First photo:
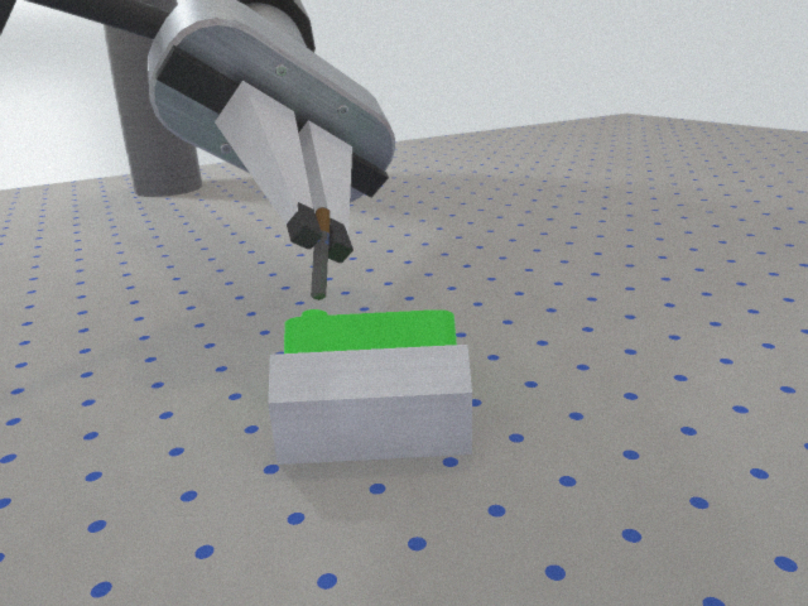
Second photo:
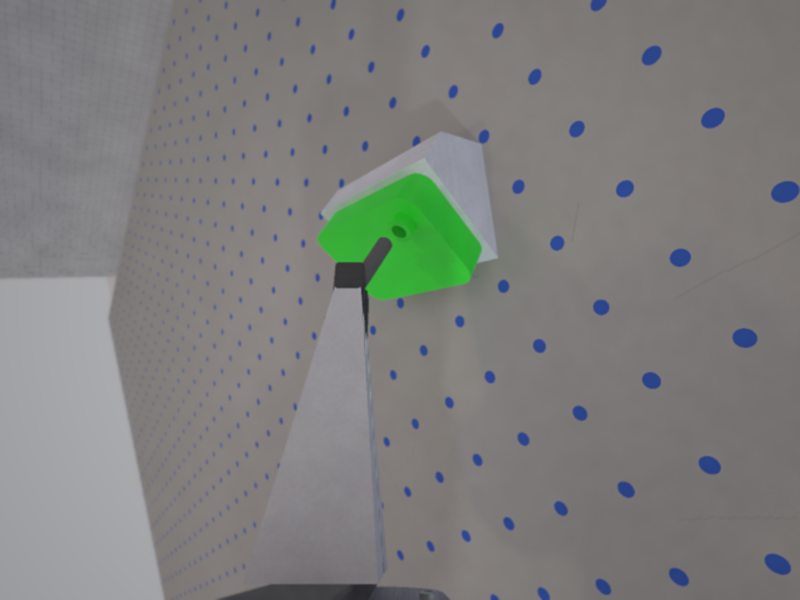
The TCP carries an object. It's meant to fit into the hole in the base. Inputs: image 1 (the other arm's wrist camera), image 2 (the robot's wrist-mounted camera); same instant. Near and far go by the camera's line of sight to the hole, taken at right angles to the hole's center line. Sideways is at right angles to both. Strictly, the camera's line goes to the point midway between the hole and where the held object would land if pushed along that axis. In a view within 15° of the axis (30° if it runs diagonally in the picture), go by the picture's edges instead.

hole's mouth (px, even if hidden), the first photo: (314, 314)
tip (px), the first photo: (318, 298)
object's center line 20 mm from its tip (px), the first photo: (321, 248)
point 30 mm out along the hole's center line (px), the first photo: (315, 240)
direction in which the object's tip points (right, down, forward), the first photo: [0.00, 0.92, -0.39]
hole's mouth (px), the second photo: (399, 231)
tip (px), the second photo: (386, 241)
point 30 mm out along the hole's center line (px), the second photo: (359, 297)
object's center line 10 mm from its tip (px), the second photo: (372, 261)
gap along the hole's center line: 5.6 mm
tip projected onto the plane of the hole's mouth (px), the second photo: (393, 230)
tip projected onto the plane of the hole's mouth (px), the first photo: (318, 312)

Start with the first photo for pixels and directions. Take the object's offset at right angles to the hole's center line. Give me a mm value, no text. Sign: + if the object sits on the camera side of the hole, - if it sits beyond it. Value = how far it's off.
1.7
